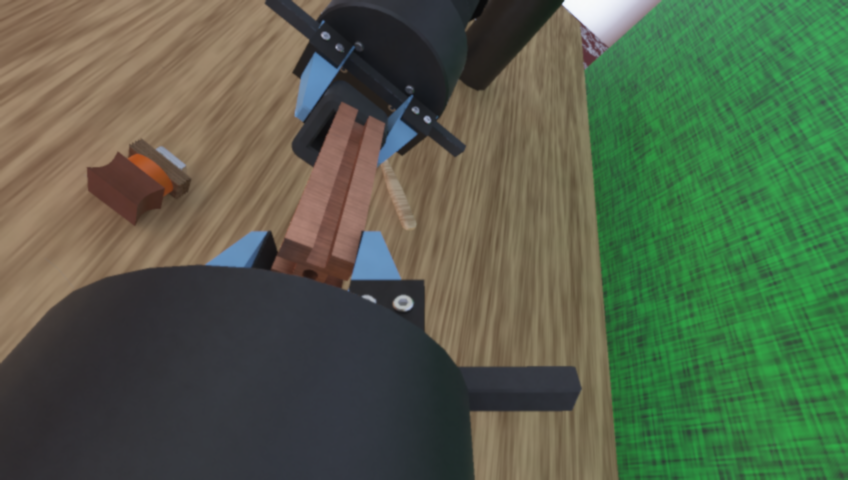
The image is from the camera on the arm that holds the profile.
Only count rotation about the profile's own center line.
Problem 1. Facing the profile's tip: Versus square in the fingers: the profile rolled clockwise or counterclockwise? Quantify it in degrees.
counterclockwise, 28.9°

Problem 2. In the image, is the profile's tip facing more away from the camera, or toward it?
away

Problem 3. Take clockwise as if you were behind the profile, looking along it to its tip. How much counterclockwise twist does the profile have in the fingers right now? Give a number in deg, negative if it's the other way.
-28.9
